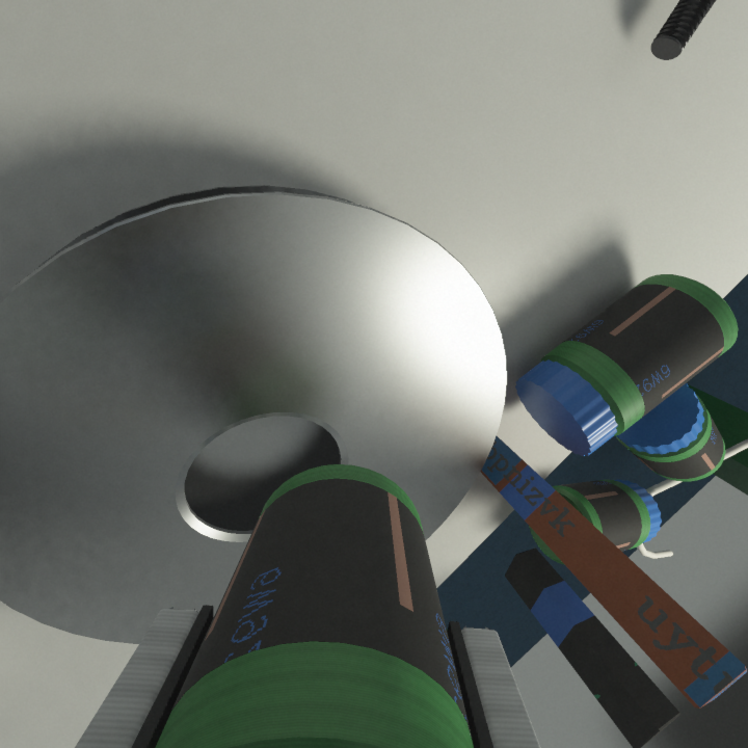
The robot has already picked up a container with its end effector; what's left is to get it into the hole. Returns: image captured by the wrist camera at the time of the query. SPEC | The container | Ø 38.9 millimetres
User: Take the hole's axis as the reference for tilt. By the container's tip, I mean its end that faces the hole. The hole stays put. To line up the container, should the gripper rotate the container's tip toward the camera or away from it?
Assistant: Rotate the tip 21° toward the camera.
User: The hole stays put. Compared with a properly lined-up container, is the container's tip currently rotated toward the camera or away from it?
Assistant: The tip is rotated 21° away from the camera.
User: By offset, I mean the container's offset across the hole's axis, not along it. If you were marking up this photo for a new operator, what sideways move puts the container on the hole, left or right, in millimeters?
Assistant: Left, 13 mm
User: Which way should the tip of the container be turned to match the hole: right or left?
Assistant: Left
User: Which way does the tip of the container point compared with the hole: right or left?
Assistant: Right
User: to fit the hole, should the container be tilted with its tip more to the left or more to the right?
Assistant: left
